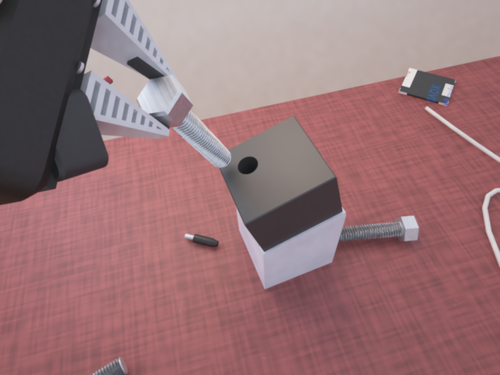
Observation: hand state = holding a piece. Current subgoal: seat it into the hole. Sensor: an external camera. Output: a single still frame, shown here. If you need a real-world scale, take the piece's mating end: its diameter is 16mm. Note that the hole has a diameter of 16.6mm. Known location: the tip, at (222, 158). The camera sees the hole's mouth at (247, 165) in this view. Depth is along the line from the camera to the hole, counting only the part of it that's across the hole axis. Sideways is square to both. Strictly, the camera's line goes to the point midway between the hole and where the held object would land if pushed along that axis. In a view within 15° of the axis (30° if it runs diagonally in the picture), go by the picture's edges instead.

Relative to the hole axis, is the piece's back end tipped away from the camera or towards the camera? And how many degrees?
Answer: towards, 9.2°
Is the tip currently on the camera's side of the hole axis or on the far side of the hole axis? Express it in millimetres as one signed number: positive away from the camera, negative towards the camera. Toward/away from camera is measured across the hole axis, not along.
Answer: 10.4
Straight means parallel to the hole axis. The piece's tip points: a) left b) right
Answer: b
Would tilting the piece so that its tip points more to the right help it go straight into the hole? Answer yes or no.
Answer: no
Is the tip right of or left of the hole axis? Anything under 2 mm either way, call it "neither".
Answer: left
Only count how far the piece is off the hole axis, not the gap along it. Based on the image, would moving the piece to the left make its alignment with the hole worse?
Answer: Yes
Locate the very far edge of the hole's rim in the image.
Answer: (243, 158)
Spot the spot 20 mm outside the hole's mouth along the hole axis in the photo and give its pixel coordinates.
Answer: (239, 150)
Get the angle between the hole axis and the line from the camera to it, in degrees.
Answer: 37.8°
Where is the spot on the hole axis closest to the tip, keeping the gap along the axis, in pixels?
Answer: (244, 158)
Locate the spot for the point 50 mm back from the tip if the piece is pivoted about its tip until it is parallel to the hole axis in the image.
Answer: (195, 116)
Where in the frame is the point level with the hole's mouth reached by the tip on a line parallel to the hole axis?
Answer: (226, 165)
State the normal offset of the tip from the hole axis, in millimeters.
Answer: 17.9 mm
